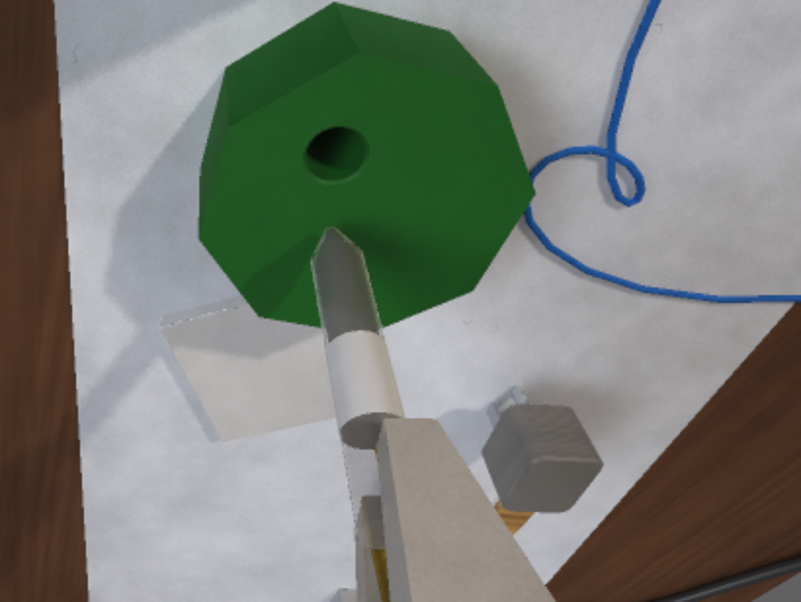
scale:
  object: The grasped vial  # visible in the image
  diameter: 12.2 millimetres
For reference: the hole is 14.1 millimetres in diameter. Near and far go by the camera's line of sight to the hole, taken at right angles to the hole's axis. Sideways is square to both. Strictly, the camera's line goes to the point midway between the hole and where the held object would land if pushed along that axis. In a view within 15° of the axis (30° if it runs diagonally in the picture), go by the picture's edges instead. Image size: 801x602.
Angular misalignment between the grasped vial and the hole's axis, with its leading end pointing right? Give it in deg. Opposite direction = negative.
2

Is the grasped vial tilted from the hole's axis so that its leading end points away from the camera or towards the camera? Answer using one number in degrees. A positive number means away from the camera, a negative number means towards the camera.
-5

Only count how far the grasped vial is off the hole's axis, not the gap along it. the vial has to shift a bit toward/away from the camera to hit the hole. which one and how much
toward, 17.5 mm
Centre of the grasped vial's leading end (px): (330,230)
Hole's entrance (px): (336,156)
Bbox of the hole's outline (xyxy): [306, 128, 366, 182]
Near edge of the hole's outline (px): (329,130)
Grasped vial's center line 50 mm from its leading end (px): (366,399)
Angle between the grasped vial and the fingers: 7°

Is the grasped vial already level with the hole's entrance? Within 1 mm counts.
No
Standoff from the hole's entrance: 3.7 mm
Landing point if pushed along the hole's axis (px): (328,222)
